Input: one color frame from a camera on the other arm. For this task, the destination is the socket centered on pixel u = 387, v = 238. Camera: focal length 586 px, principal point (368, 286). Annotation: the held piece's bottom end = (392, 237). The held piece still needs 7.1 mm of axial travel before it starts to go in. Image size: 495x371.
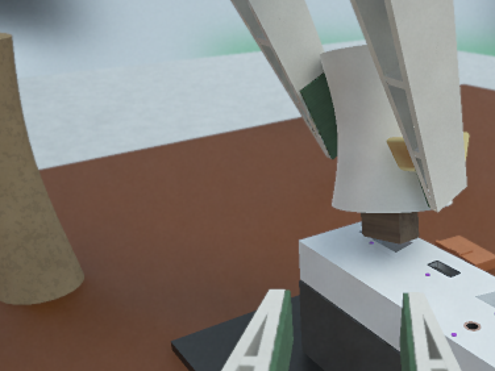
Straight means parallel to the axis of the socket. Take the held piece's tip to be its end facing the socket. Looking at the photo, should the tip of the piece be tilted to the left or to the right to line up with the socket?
To the left.
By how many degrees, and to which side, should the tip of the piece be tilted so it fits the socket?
5.6° to the left
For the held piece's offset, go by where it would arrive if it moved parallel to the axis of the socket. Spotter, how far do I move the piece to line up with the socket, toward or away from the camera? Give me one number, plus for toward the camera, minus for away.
-14.3 mm
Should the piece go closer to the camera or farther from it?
Farther
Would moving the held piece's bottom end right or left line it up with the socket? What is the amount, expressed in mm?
2.2 mm left
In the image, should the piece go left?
Yes
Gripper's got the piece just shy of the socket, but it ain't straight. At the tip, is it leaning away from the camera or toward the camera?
Toward
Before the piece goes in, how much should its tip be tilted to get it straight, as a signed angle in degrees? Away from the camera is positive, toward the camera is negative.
+13.2°
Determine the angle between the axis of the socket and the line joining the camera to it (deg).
64.7
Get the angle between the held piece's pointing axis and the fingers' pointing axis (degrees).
34.6
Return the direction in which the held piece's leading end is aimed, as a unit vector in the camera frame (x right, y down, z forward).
[0.07, 0.96, 0.29]
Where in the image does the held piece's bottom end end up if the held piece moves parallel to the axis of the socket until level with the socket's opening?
(391, 252)
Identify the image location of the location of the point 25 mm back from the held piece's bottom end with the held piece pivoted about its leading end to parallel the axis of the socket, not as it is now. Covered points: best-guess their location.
(394, 182)
